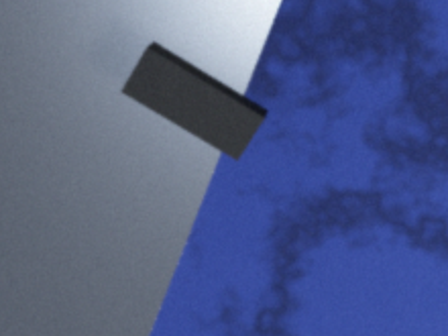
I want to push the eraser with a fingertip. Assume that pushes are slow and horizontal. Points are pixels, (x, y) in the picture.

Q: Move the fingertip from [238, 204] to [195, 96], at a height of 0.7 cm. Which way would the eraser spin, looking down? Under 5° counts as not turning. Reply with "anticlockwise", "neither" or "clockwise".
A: anticlockwise
